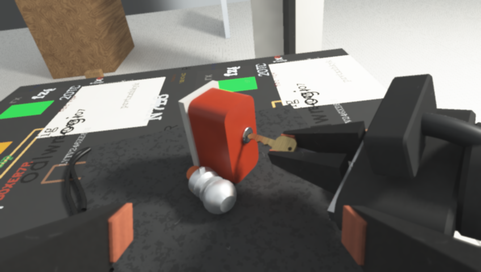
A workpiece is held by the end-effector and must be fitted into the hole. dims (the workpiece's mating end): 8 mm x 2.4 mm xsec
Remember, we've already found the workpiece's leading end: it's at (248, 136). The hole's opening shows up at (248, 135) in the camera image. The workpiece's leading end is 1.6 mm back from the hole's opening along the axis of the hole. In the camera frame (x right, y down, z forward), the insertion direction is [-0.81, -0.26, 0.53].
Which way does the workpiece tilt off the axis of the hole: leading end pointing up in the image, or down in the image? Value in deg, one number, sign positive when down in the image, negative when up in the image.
0
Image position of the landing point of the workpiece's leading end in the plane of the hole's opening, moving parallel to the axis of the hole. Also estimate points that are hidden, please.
(247, 135)
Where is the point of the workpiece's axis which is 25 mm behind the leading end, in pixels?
(270, 143)
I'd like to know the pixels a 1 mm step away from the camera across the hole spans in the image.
0.5
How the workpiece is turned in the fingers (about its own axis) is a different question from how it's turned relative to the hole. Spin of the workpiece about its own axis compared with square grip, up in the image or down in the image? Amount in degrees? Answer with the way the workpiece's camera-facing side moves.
Can't tell exactly from this view: somewhere between 10 deg up and 49 deg down. A closer look or another angle would help.
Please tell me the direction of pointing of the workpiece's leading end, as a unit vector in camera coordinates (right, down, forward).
[-0.80, -0.26, 0.54]
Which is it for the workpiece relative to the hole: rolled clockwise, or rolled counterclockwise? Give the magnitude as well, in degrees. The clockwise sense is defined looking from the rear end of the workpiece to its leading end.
Hard to tell from this view: probably between 0 deg and 58 deg counterclockwise. A closer look or another angle would help.
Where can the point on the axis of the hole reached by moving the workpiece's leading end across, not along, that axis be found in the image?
(249, 136)
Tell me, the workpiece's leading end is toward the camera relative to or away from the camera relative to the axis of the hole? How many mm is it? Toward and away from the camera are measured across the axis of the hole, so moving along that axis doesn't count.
1.9 mm toward
